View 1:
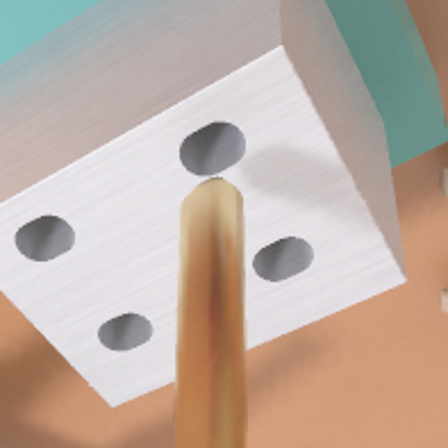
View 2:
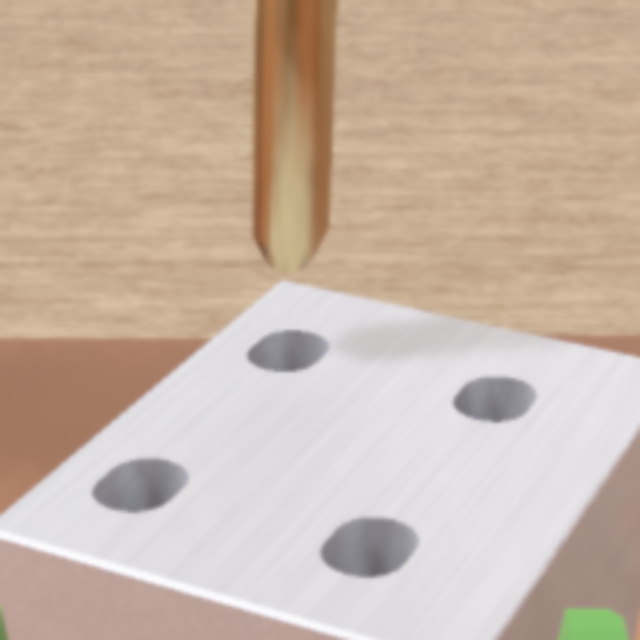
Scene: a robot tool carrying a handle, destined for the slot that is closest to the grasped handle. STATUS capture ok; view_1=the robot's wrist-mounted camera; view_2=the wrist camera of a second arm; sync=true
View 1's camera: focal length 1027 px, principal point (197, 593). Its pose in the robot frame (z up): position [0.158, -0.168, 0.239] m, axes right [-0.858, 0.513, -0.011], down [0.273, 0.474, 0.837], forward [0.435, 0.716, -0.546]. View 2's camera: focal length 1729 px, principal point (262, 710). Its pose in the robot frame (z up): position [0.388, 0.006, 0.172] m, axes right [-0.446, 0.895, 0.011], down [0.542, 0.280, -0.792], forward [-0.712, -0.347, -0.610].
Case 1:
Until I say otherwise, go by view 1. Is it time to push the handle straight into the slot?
Yes. It's lined up and straight, so guide it straight in.
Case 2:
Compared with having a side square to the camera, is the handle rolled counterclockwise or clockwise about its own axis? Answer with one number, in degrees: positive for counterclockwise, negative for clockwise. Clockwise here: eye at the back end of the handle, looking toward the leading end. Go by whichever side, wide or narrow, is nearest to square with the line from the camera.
30
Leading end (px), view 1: (211, 191)
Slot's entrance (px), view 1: (212, 149)
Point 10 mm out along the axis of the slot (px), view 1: (212, 185)
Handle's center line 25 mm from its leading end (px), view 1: (211, 293)
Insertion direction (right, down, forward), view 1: [0.01, -0.84, 0.55]
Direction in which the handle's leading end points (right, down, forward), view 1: [0.01, -0.84, 0.55]
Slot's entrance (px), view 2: (288, 350)
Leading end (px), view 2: (290, 261)
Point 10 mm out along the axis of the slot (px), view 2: (290, 273)
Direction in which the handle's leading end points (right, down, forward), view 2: [-0.01, 0.79, 0.61]
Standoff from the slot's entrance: 11.5 mm
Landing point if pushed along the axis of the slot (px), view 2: (288, 351)
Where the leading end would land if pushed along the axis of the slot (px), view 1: (212, 149)
